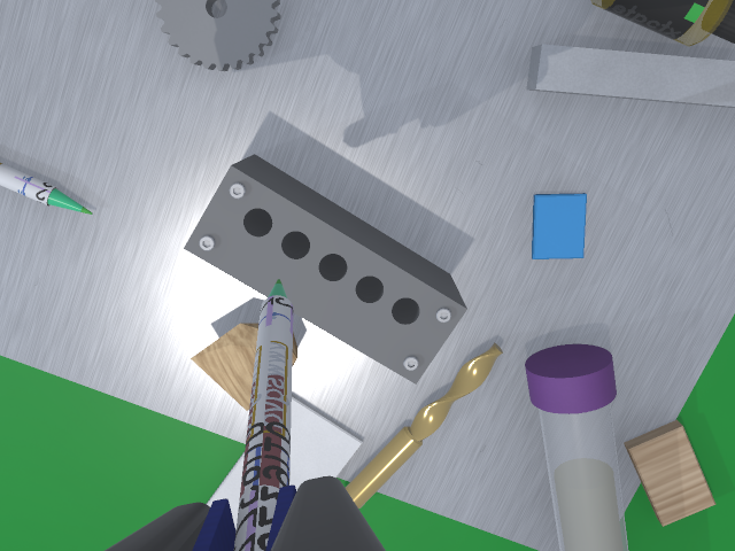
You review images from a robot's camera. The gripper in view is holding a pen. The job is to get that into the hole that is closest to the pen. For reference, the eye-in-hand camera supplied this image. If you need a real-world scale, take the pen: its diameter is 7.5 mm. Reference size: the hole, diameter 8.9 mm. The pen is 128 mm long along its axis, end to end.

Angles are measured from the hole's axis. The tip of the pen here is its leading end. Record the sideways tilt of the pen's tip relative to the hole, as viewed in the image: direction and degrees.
Left, 5°
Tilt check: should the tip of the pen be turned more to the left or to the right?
right
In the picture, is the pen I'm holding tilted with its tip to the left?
Yes
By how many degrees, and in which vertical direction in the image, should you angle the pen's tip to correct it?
12° down
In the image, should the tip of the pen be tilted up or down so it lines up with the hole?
down
